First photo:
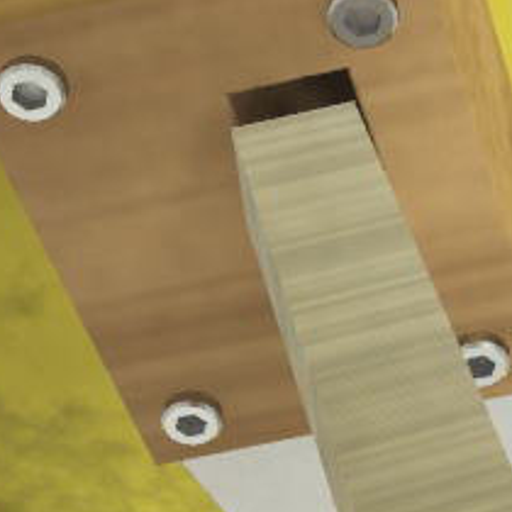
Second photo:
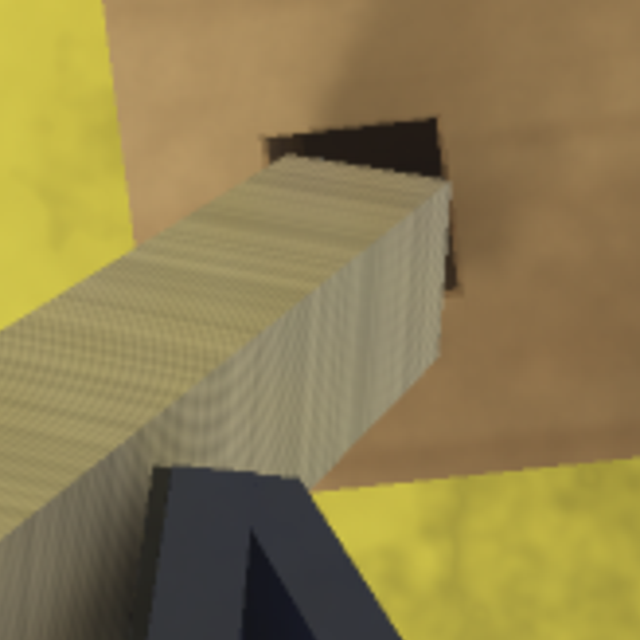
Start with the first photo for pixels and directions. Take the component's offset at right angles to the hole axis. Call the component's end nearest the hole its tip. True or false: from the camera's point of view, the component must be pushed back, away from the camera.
True
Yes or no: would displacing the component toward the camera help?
No
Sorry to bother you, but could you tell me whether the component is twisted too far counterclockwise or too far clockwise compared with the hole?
Clockwise
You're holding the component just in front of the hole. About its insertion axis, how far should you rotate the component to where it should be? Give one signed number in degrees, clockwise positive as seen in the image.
-11.3°
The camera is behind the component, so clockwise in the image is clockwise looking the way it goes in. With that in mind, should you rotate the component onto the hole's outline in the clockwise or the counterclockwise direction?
Rotate it in the counterclockwise direction.
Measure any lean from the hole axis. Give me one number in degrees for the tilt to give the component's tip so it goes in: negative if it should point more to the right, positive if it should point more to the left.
-16.9°
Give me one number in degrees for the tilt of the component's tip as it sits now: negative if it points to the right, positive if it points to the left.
+16.9°
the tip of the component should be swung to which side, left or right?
right
